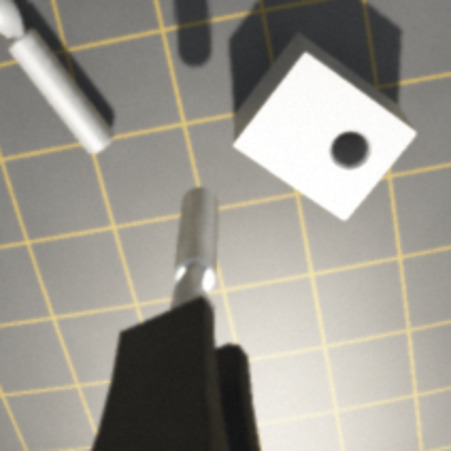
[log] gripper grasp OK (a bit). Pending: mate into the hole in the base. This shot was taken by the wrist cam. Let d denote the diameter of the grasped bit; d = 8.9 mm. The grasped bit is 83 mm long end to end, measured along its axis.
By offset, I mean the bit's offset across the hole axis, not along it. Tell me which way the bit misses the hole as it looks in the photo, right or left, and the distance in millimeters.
Left, 38.8 millimeters

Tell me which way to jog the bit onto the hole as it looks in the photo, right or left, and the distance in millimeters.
Right, 38.8 millimeters

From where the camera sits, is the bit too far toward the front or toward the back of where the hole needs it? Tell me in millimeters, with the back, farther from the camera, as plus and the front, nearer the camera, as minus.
+4.7 mm
